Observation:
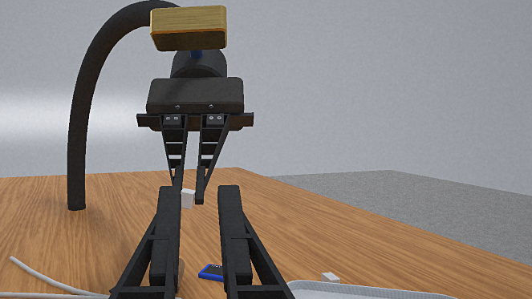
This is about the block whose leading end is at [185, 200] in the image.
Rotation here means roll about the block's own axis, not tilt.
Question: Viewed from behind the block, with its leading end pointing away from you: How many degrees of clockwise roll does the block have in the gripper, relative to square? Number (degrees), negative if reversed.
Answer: -12
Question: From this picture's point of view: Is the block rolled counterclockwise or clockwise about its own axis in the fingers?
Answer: Clockwise
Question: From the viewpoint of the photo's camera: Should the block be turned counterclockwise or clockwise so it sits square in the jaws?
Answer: Counterclockwise
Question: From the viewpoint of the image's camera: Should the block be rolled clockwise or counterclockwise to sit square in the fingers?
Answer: Counterclockwise
